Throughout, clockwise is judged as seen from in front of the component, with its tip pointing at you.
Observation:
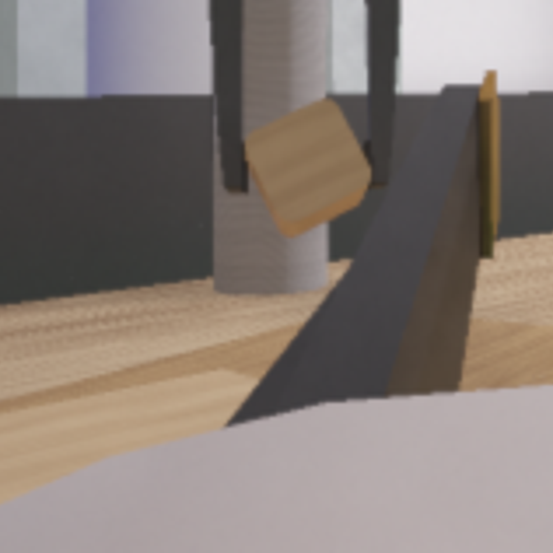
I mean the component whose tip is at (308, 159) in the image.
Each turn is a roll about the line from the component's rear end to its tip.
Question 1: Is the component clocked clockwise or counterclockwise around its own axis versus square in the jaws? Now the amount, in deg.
26° counterclockwise
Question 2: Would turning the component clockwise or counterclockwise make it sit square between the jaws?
Clockwise
